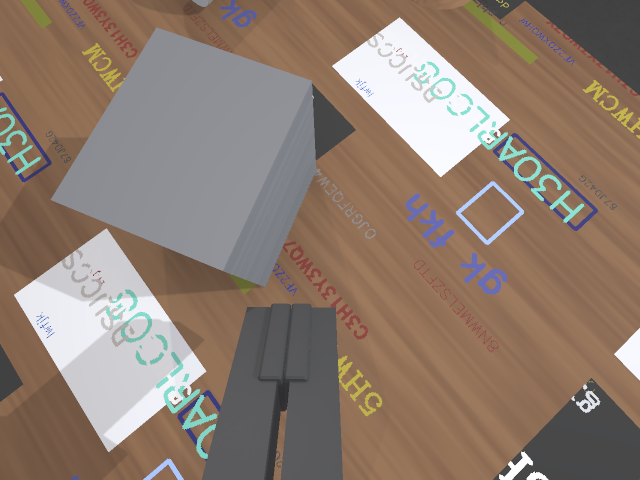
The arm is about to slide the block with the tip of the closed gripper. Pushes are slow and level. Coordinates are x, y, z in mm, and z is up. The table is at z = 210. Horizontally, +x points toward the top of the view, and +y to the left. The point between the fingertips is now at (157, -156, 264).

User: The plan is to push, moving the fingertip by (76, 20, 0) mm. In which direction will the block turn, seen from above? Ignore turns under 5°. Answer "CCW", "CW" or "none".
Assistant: CCW

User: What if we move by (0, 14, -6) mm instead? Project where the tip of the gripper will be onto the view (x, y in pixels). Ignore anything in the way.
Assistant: (253, 320)

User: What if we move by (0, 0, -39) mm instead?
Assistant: (300, 317)

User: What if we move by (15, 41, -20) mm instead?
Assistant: (196, 280)

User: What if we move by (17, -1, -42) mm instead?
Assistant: (303, 280)
